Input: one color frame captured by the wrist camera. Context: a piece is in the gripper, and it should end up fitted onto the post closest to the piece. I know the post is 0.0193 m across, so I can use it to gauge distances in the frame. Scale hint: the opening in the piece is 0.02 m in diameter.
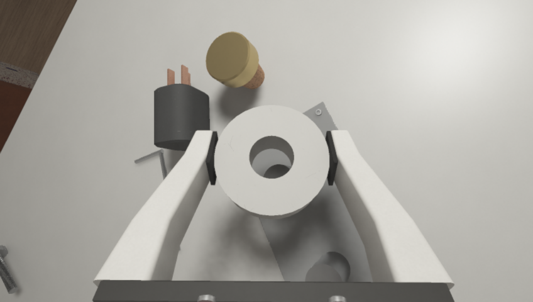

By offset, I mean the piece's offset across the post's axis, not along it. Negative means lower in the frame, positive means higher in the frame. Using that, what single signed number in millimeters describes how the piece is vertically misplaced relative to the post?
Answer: +7 mm
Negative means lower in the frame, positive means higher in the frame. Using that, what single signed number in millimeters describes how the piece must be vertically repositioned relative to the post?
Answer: -7 mm
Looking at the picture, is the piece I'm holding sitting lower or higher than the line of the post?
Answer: higher
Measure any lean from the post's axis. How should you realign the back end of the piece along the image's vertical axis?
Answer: Tilt it down
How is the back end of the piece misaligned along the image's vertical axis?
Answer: Tilted up
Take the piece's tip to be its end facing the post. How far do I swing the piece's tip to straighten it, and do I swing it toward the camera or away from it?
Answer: 21°, toward the camera
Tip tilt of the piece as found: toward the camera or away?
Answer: As found, the tip is tilted 21° away from the camera.
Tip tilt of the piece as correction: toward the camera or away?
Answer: As correction, the tip should be tilted 21° toward the camera.
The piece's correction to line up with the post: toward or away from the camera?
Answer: Away
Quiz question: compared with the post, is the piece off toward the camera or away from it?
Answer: Toward it
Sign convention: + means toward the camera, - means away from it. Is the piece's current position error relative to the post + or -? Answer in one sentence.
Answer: The error is +.
